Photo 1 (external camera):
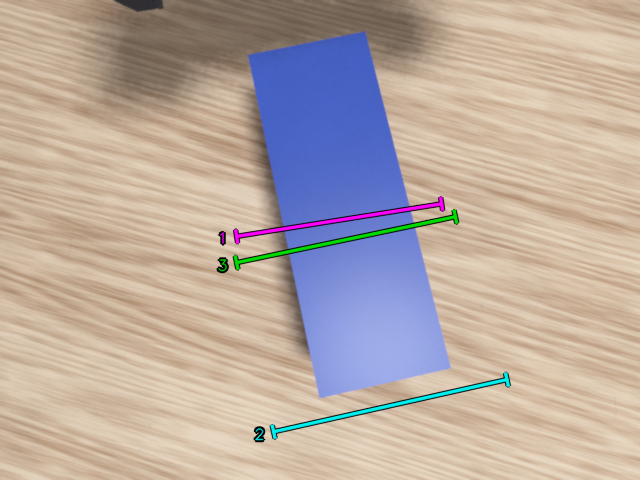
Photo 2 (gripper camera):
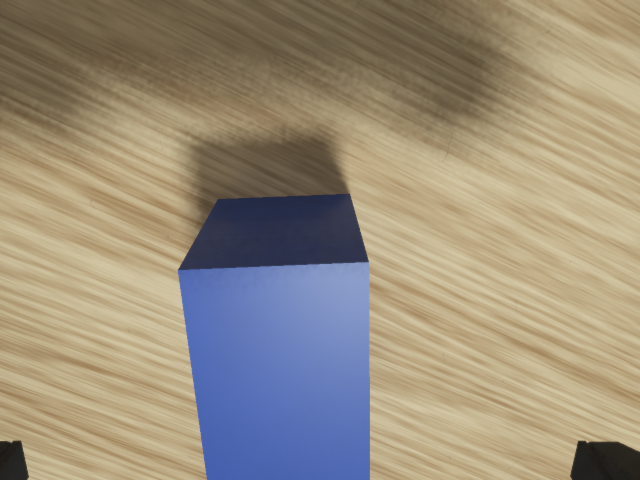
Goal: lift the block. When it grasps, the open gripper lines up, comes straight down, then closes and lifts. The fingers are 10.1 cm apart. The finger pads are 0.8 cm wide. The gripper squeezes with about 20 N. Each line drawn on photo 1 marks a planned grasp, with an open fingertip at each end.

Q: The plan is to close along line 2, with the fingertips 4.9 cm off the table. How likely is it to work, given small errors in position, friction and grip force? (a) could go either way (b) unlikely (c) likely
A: b
